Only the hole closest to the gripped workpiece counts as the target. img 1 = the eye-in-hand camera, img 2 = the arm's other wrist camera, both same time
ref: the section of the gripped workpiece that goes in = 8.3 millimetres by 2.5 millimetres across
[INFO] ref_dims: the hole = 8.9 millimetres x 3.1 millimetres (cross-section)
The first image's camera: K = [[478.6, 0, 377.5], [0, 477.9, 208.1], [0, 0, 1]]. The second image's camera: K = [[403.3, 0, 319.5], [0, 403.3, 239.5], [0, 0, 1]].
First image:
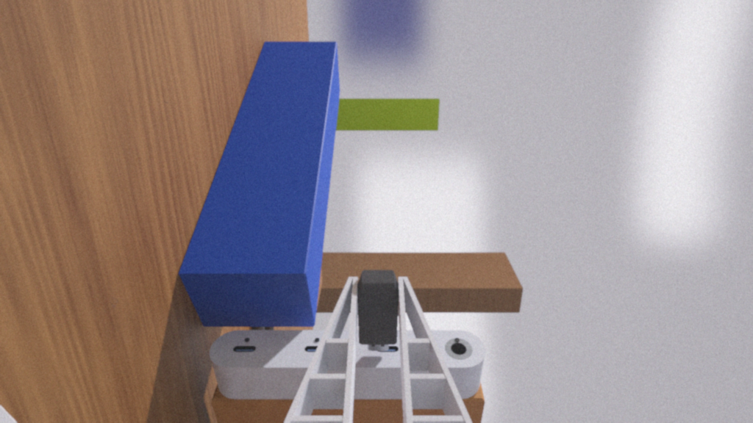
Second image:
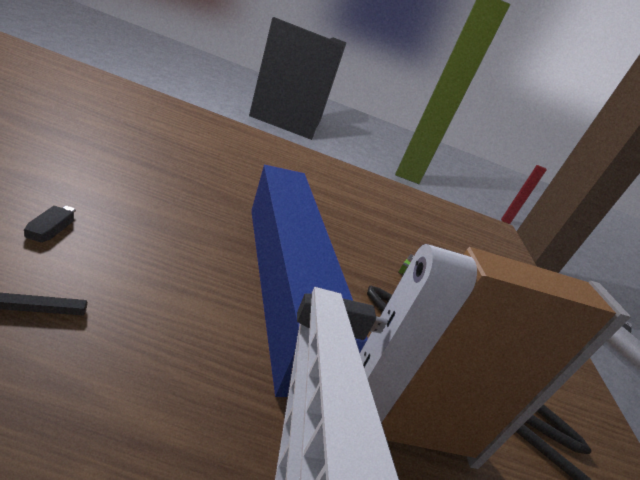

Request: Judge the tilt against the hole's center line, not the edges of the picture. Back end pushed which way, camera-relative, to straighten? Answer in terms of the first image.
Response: Away from the camera.

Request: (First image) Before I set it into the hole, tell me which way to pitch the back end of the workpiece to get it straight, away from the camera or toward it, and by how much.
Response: Away from the camera by 2°

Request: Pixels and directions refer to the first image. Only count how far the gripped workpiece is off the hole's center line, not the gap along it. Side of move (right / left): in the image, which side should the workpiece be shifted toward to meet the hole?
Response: Right

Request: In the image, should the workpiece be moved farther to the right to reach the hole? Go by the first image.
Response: Yes

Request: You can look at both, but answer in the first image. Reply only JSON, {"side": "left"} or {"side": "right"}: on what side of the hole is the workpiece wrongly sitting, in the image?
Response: {"side": "left"}

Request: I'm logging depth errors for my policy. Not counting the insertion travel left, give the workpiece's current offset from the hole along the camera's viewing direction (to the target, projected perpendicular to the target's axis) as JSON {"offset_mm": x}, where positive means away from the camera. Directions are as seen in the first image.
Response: {"offset_mm": -2}
